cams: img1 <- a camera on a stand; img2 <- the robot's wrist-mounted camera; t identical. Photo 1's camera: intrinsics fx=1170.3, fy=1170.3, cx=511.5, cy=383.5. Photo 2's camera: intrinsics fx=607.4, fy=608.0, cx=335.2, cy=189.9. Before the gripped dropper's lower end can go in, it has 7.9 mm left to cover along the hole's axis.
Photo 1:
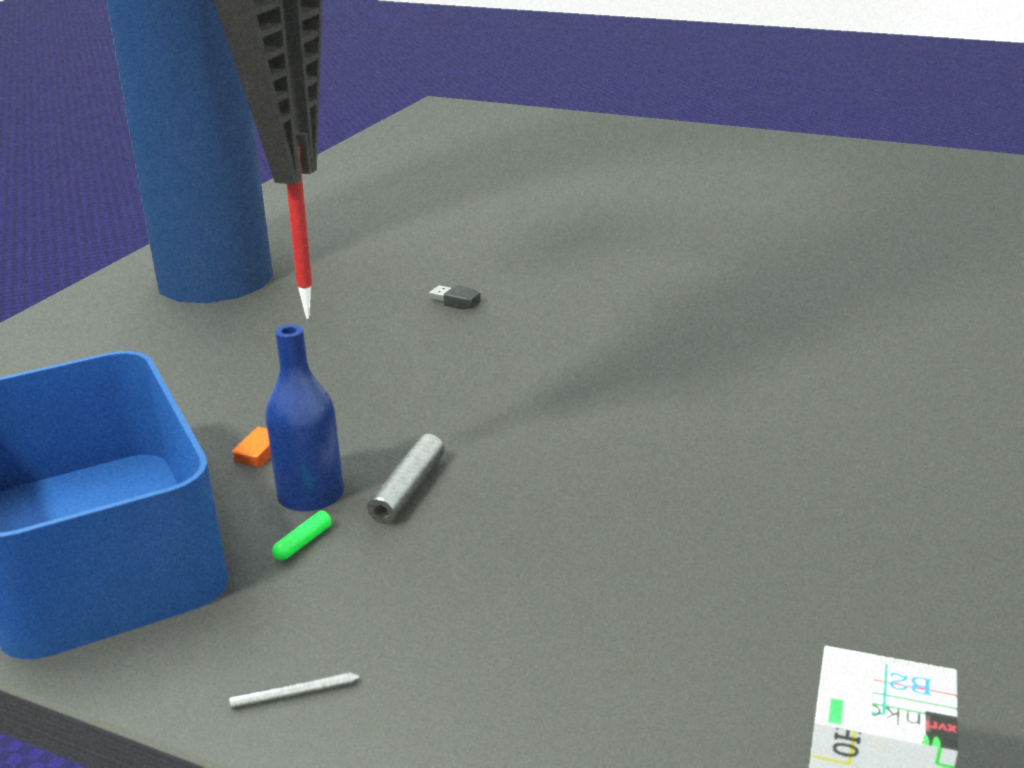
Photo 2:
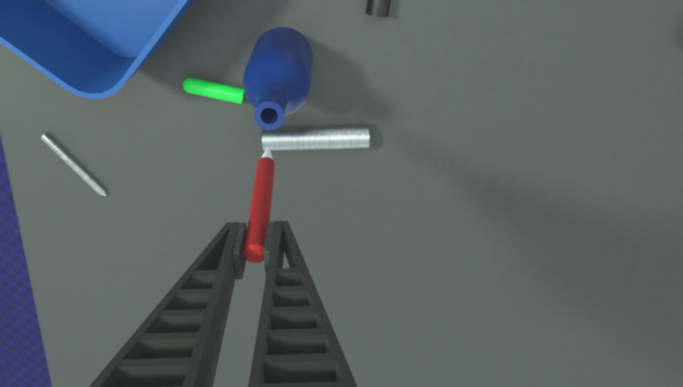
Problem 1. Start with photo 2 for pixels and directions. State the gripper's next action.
Swing the gripped dropper's tail end 2 degrees to the left, pivoting on its tip. Move the gripped dropper 2.5 mm to the left and 10.4 mm nearer to the camera. Then slide it straight in.
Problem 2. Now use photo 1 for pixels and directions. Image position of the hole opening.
(289, 330)
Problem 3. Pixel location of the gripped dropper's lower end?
(307, 317)
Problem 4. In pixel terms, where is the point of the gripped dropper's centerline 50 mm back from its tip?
(297, 209)
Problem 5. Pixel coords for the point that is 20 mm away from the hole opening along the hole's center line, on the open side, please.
(283, 289)
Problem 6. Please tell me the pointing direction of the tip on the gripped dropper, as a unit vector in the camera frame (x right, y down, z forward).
[0.01, 0.89, 0.45]
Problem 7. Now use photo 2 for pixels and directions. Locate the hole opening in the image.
(269, 116)
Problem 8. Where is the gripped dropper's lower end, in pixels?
(268, 147)
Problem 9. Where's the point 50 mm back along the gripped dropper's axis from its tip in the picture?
(260, 209)
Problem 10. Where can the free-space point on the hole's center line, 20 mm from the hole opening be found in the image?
(264, 135)
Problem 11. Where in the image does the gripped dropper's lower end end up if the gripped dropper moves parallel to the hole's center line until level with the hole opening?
(269, 139)
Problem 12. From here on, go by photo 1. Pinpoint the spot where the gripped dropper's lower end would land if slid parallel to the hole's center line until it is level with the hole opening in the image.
(309, 334)
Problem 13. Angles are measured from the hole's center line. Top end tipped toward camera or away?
away
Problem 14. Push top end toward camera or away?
toward
